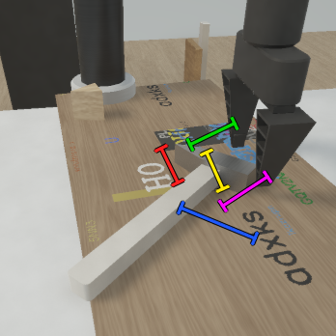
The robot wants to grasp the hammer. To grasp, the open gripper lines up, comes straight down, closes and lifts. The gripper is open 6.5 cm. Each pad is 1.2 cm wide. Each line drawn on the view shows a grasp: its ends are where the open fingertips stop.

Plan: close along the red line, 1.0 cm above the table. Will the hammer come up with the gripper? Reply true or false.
false
